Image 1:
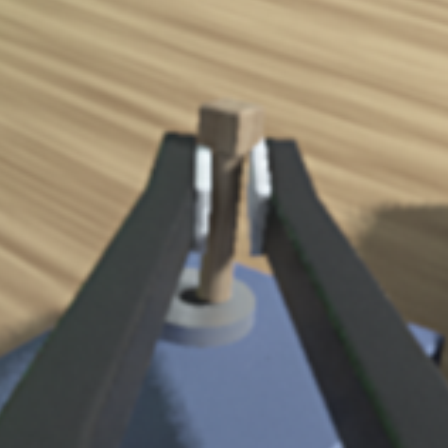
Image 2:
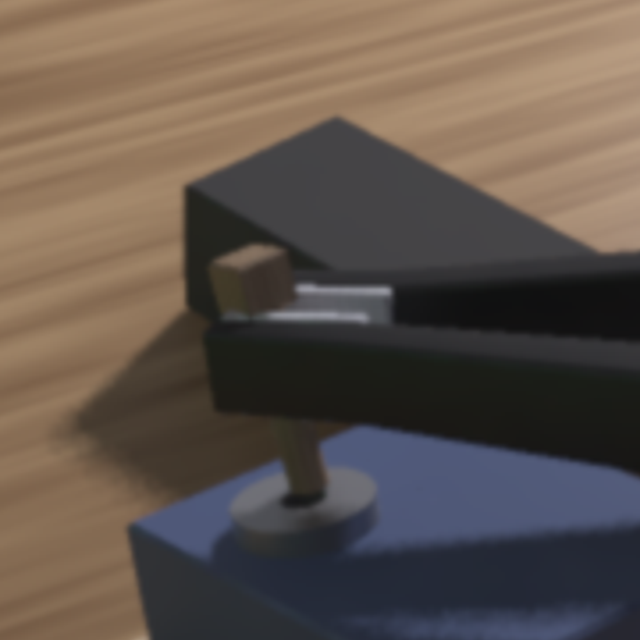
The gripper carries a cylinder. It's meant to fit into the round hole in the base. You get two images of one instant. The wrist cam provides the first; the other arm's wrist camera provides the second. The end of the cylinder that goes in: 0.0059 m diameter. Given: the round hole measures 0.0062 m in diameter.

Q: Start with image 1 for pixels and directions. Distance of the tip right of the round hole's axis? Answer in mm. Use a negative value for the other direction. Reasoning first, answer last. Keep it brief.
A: Tip at (213,295), round hole at (196,296)
Gap along the axis ≈ 0.5 mm
Pushed straight in, it lands at (213,297)
Its miss has a component of 17.1 px right
Scale that way ≈ 5.7 px/mm
Offset = 17.1 / 5.7 = 3.0 mm
Final answer: 3.0
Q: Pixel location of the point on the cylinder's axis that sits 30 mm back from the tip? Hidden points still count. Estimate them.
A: (230,131)
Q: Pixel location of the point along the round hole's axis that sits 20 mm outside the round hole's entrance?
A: (204,193)
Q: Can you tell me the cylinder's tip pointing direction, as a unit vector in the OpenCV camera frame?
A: [-0.10, 0.99, 0.09]
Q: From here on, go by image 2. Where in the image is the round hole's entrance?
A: (302,498)
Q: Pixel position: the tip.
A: (309,486)
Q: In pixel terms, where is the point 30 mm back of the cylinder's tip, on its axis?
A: (254,287)
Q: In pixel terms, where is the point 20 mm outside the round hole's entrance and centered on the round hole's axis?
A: (279,366)
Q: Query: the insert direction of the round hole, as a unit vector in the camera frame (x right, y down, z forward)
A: [0.16, 0.94, 0.31]
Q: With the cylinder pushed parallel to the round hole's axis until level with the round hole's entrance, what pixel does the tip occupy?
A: (310,489)
